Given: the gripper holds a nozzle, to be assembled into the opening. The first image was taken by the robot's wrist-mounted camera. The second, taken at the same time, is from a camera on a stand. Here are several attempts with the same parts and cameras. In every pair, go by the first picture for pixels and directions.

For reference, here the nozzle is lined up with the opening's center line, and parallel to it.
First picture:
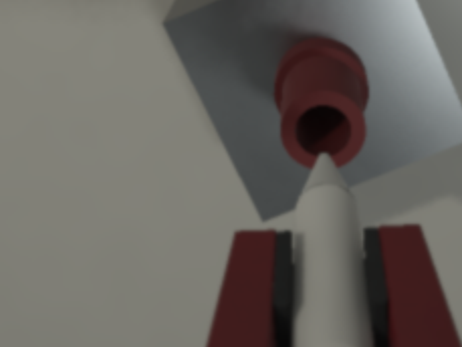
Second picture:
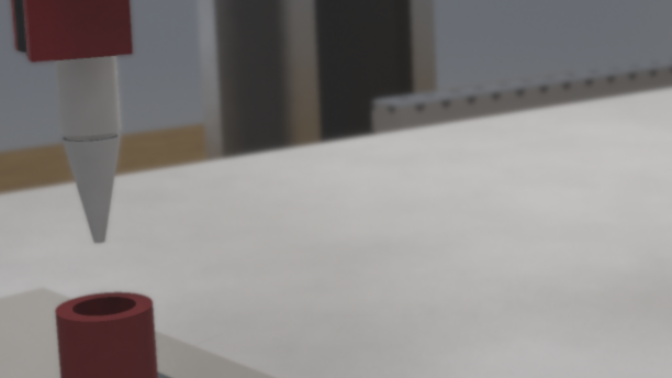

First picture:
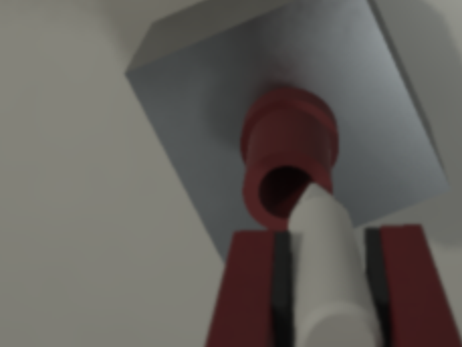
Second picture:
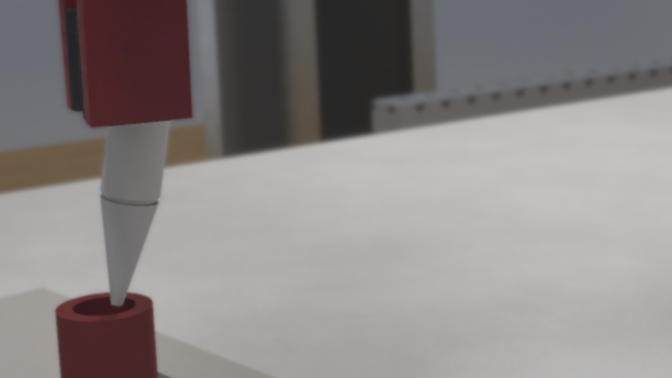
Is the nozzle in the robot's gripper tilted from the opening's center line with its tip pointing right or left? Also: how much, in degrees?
left, 2°
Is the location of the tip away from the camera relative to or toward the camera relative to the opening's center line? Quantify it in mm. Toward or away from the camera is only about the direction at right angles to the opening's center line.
toward, 1.8 mm
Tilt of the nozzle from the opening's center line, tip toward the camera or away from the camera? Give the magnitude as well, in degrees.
away, 11°
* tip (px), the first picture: (313, 188)

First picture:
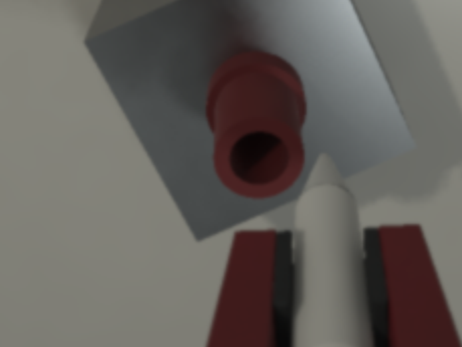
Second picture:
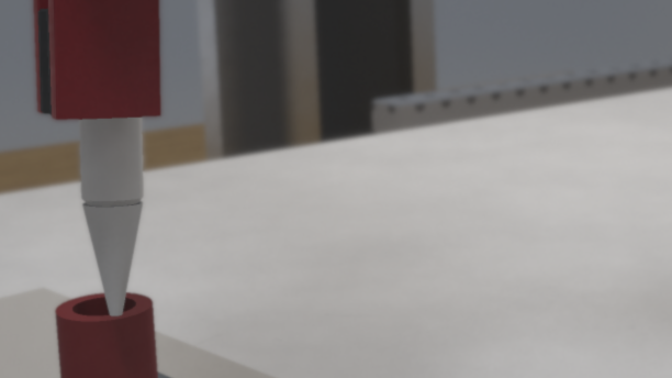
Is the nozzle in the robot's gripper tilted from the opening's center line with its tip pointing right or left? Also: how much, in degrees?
right, 4°
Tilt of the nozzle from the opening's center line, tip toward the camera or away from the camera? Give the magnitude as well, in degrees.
away, 4°
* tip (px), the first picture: (324, 158)

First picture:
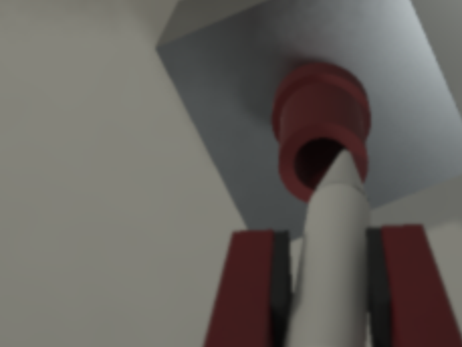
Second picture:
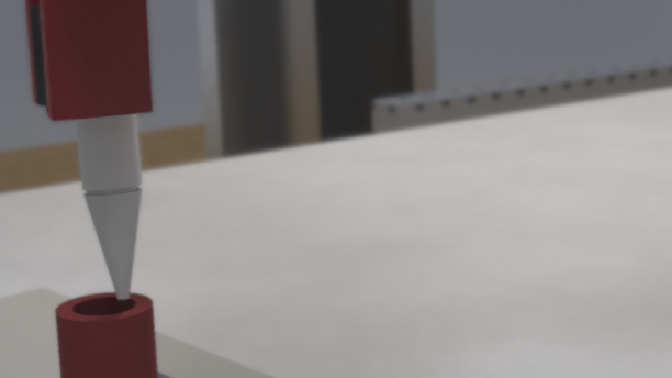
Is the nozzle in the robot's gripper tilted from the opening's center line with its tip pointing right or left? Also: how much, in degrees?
right, 5°
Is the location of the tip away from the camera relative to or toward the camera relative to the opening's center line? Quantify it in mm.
toward, 2.8 mm
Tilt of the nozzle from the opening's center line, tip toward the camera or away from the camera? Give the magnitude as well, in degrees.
0°
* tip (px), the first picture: (345, 155)

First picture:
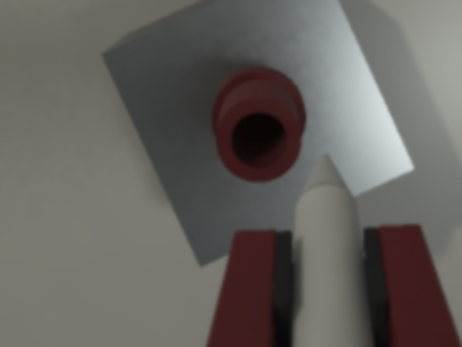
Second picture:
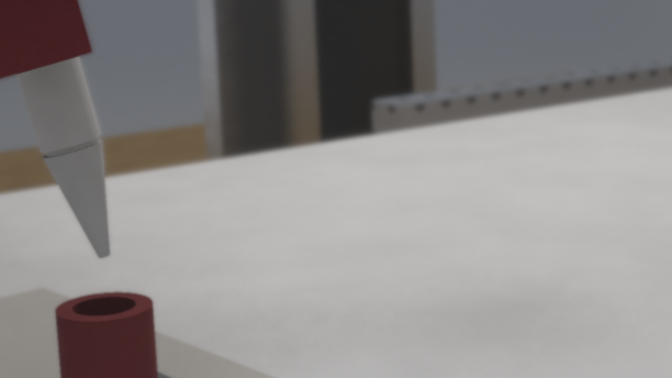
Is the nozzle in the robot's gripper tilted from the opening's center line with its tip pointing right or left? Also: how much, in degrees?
right, 3°
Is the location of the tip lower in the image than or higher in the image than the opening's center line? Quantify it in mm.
lower, 0.5 mm
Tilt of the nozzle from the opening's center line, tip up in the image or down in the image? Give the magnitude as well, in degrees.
up, 12°
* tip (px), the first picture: (324, 158)
